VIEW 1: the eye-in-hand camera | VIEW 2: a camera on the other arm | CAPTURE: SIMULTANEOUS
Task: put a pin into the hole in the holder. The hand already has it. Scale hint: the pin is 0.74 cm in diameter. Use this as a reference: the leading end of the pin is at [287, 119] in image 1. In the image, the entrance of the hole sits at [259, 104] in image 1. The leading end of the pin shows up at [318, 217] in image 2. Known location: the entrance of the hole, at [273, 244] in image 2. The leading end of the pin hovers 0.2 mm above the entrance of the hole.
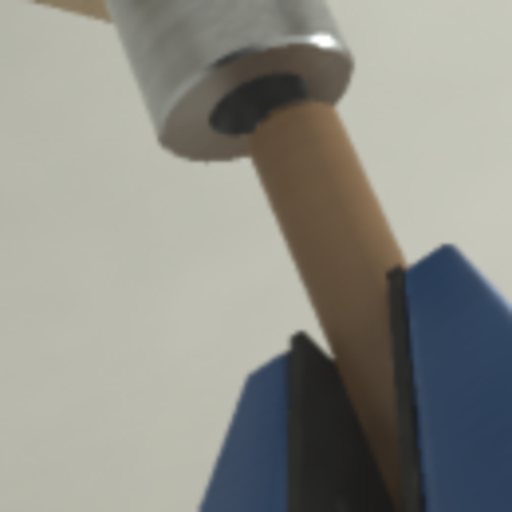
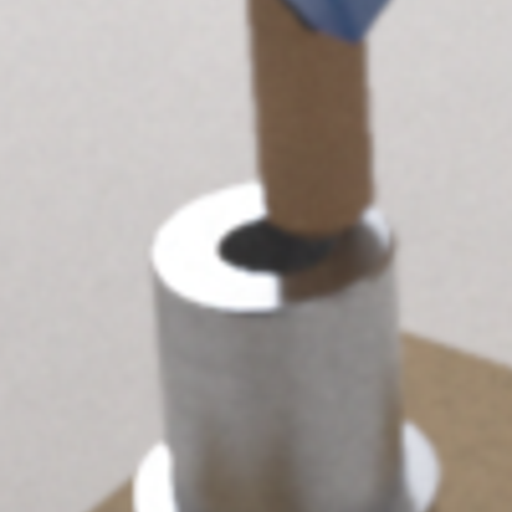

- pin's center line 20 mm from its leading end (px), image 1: [388, 350]
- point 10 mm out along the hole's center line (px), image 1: [307, 217]
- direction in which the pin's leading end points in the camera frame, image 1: [-0.42, -0.74, 0.52]
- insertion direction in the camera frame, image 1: [-0.42, -0.75, 0.51]
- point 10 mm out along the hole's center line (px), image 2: [265, 107]
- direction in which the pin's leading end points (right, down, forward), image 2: [-0.01, 0.91, 0.41]
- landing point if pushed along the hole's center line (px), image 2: [319, 219]
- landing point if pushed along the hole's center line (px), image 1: [286, 117]
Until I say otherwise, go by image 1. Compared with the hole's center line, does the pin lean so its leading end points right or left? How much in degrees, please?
0.0°
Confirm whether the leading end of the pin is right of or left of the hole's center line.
right
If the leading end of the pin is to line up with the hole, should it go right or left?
left
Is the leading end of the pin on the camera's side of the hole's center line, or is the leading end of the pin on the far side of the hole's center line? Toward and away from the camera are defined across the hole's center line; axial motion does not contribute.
far side
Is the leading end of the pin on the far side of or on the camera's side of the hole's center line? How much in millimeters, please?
far side, 3.7 mm
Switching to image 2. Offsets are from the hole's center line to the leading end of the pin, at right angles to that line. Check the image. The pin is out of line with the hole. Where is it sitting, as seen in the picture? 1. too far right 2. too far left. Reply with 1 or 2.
1
